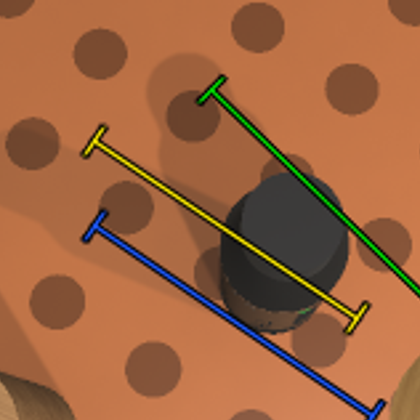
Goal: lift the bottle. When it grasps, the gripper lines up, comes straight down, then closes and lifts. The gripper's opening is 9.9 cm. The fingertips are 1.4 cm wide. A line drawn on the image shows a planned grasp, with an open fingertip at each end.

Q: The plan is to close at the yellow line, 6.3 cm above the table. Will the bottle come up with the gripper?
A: Yes.
